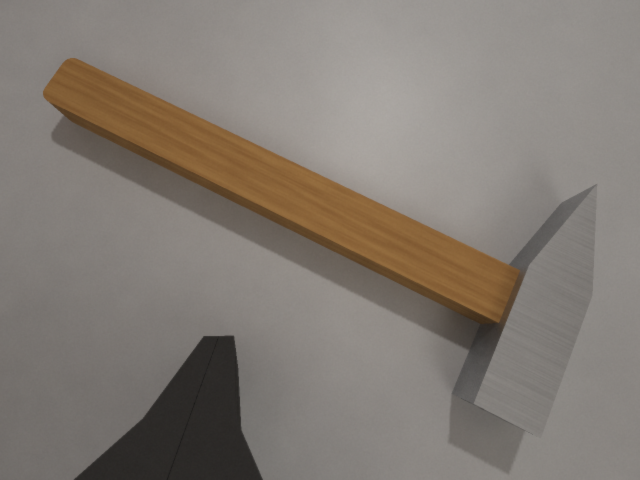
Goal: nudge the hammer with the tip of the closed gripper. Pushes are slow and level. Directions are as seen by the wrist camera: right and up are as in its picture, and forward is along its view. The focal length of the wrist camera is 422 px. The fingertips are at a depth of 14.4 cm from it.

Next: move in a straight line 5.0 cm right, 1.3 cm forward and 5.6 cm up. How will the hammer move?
It slides, and turns clockwise by about 25° (seen from above).

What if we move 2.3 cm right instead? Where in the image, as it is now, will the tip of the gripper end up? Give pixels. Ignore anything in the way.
(288, 350)

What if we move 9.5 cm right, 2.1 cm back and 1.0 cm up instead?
(530, 337)
